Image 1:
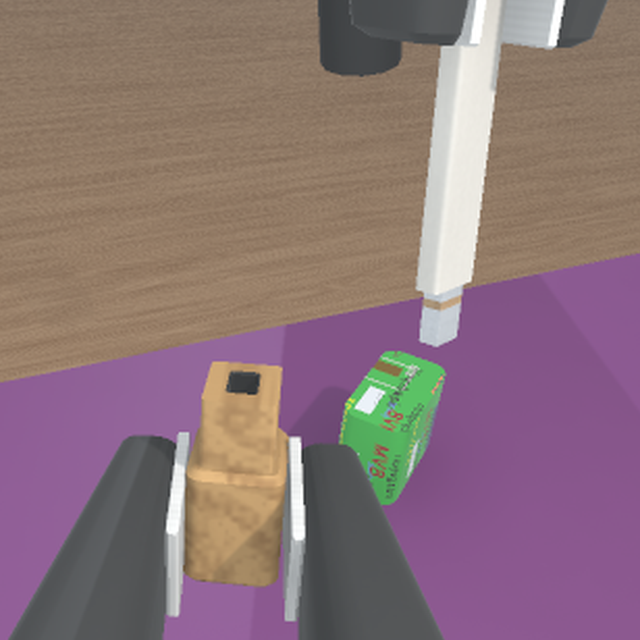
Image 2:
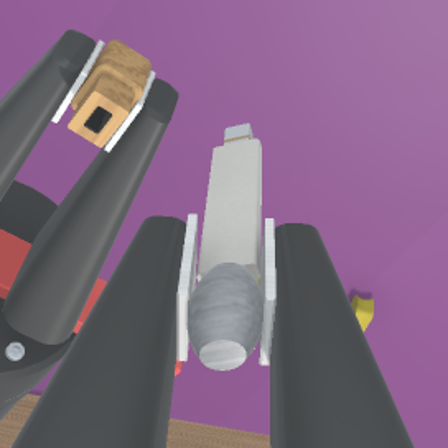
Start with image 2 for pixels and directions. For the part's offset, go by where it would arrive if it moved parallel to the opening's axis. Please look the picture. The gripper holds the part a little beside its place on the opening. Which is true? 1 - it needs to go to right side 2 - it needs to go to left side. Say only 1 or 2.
2
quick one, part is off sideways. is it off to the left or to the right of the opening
to the right
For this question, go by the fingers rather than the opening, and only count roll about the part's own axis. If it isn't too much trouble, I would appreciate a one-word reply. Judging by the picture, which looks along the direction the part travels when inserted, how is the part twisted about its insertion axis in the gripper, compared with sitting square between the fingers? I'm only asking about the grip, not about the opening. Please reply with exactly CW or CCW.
CCW
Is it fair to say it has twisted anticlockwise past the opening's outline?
No
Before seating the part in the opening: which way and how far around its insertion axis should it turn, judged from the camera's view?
counterclockwise 37°
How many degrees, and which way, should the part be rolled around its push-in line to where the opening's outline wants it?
37° counterclockwise.
